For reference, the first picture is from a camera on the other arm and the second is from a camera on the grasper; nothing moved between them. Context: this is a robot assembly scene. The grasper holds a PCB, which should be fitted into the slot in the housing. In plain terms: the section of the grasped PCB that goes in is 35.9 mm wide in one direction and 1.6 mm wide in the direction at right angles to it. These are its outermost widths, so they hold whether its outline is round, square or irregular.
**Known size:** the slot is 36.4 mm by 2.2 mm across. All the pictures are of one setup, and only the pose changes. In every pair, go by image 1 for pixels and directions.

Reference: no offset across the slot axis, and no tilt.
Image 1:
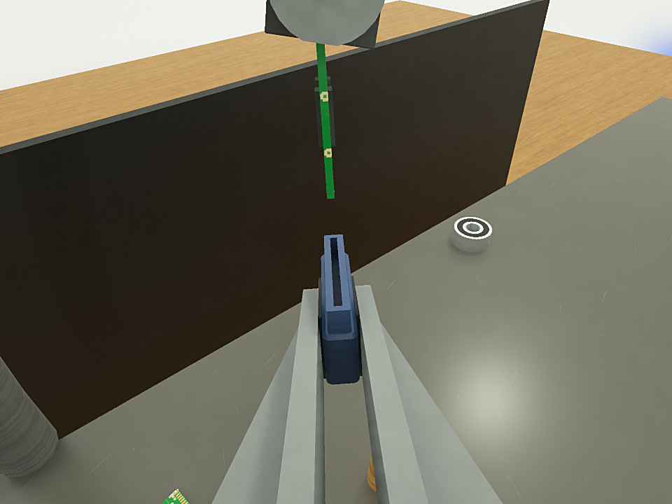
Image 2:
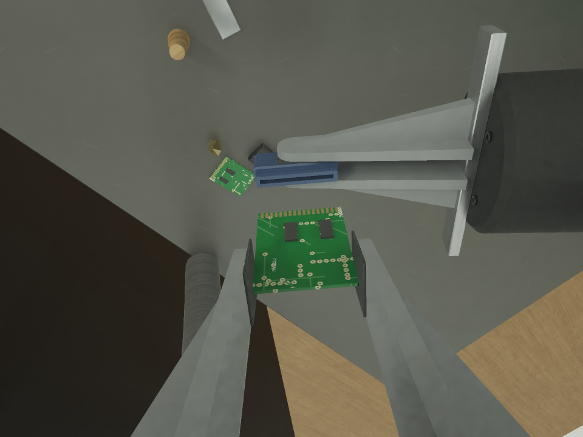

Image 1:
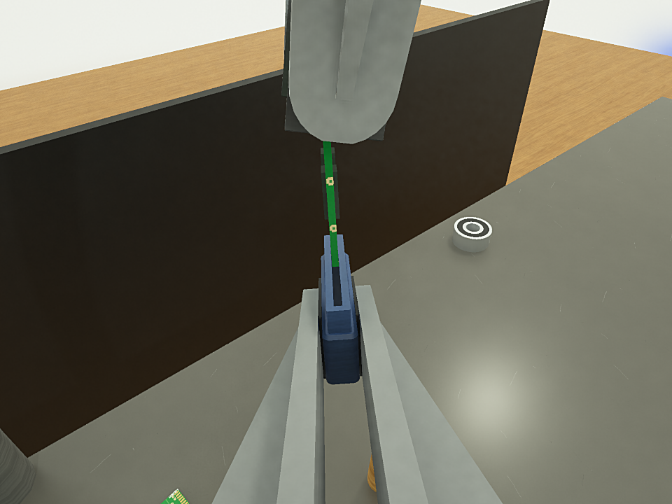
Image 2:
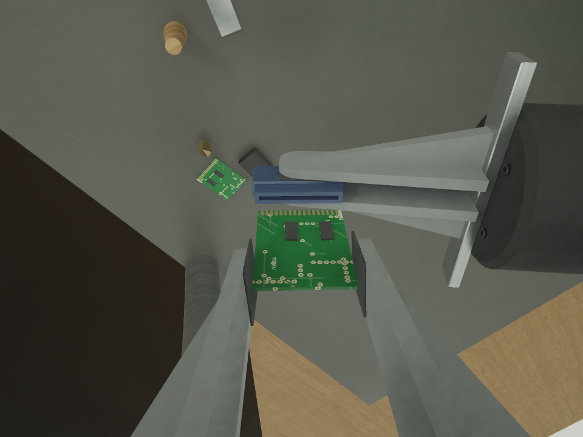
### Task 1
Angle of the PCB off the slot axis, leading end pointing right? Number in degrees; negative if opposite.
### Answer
0
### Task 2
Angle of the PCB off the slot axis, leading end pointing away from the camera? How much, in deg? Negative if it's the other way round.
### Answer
0
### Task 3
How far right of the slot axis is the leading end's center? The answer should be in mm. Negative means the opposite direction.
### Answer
0.0
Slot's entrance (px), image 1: (335, 267)
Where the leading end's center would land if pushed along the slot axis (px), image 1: (335, 267)

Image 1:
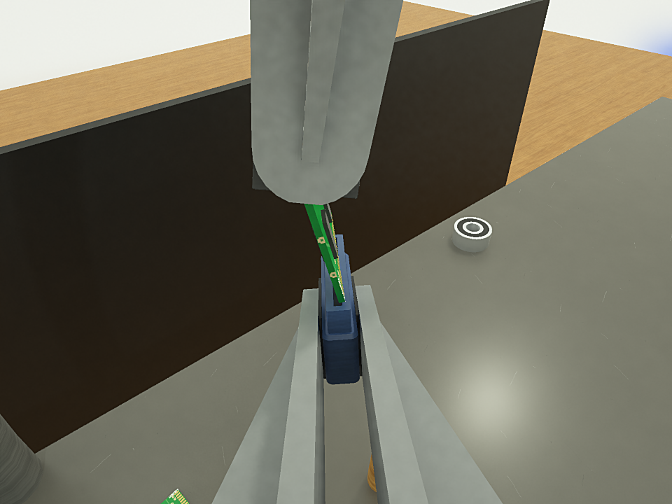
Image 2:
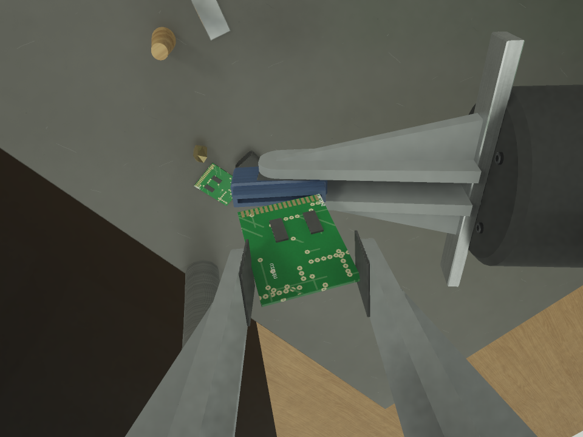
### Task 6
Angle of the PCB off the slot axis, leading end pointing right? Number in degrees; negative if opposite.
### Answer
10
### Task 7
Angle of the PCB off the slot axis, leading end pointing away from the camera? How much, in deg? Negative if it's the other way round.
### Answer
13
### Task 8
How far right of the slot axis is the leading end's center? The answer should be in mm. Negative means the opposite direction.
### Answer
0.2
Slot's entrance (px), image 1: (335, 267)
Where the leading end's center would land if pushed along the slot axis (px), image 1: (336, 267)

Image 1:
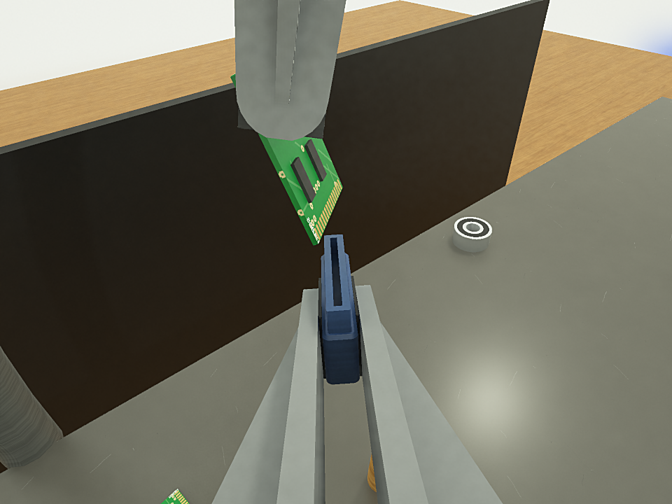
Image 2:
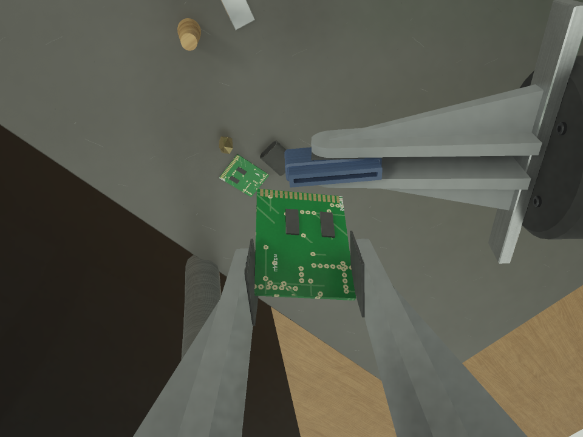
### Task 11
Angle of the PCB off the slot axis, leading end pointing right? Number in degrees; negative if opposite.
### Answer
19
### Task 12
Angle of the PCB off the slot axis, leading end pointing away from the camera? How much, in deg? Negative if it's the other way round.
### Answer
-1
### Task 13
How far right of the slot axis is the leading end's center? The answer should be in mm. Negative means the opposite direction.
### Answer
-0.6
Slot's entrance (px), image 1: (335, 267)
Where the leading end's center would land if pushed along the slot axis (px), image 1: (331, 241)

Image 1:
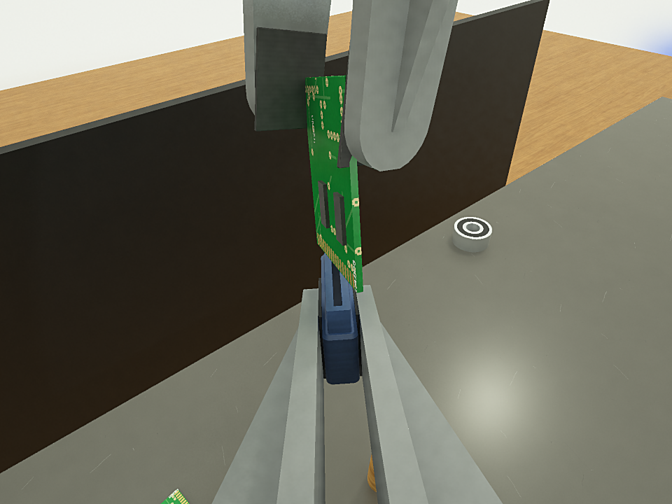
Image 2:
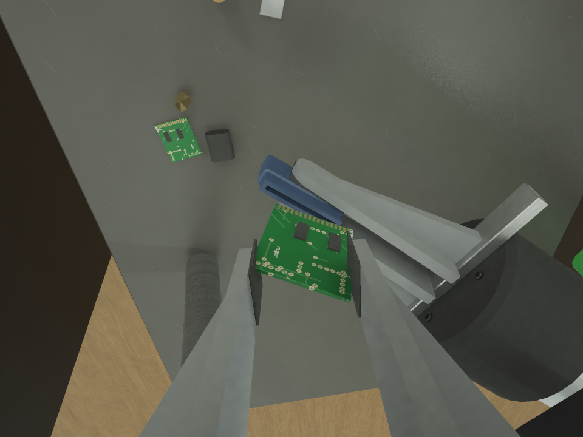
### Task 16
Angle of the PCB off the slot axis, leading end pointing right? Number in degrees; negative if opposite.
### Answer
0
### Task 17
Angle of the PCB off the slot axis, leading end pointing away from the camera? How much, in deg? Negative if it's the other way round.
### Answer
-8
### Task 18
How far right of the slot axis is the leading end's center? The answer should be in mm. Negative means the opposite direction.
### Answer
0.5
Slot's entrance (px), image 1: (335, 267)
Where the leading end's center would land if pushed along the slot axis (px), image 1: (338, 279)
